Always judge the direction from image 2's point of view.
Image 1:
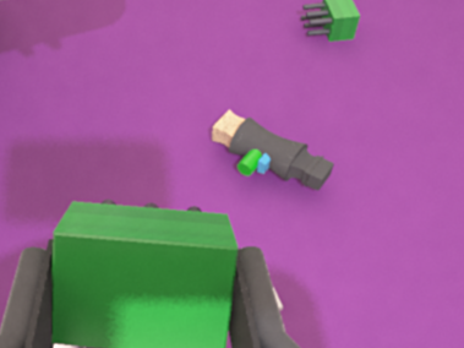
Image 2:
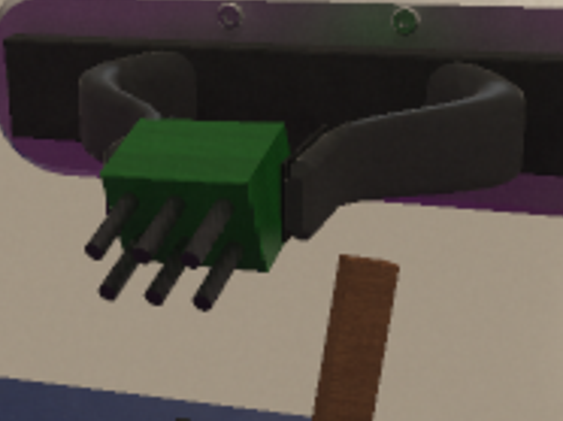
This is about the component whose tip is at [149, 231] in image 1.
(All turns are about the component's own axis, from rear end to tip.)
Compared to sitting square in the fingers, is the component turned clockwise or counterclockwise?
counterclockwise

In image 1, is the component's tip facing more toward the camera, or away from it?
away
